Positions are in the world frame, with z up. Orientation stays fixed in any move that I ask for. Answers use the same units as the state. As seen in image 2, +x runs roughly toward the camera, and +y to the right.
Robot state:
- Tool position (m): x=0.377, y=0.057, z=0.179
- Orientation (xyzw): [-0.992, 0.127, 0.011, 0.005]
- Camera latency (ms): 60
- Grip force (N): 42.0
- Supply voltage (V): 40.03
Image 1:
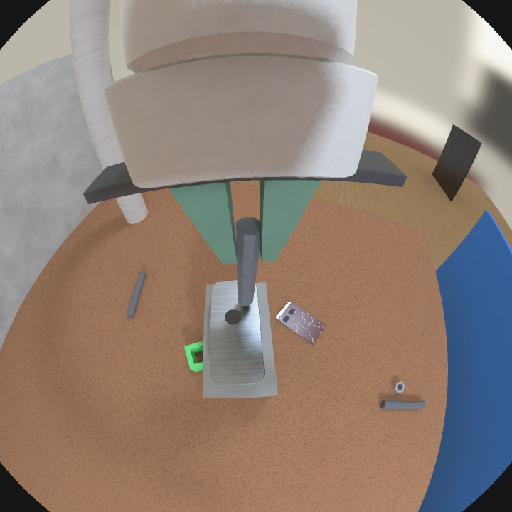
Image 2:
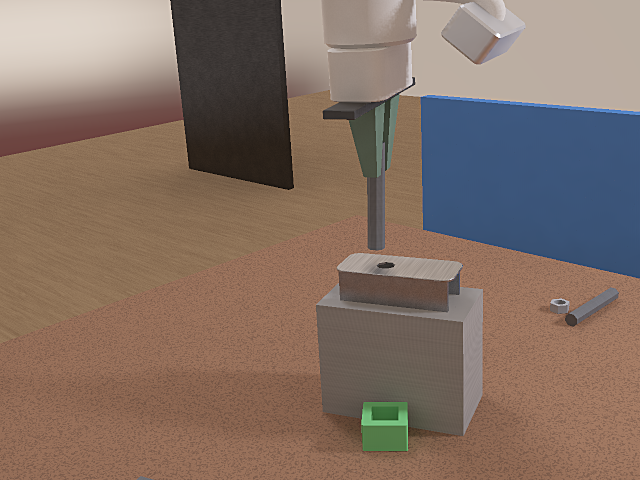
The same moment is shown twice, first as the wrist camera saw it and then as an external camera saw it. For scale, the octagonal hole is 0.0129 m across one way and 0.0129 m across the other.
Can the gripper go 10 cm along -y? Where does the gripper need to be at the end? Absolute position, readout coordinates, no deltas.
x=0.377, y=-0.043, z=0.179
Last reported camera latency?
60 ms
